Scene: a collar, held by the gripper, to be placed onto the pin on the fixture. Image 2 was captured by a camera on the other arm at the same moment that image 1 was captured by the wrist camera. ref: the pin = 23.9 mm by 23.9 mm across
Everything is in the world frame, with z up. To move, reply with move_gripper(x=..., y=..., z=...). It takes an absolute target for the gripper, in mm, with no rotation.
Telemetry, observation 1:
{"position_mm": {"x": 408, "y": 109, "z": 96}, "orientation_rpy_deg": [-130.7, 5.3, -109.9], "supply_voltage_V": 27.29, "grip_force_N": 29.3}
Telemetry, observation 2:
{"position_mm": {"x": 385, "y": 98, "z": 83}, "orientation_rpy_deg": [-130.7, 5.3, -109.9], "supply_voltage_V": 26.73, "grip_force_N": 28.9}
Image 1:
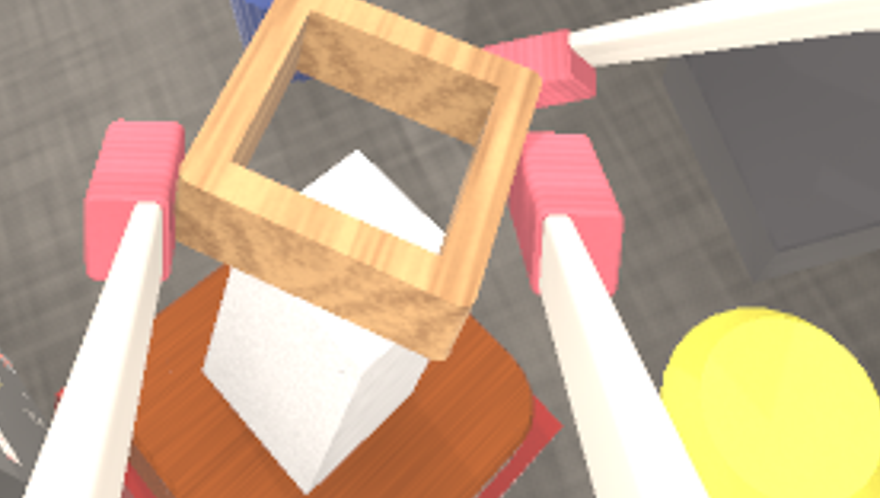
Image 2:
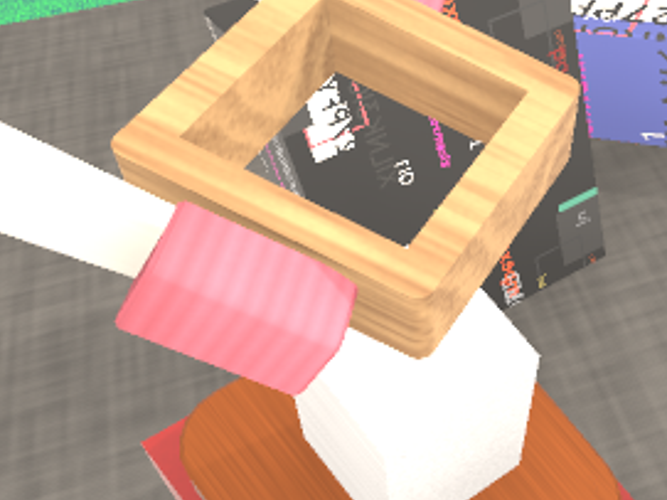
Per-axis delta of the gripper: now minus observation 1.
{"x": -23, "y": -11, "z": -13}
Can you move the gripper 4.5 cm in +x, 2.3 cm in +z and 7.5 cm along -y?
move_gripper(x=430, y=23, z=106)
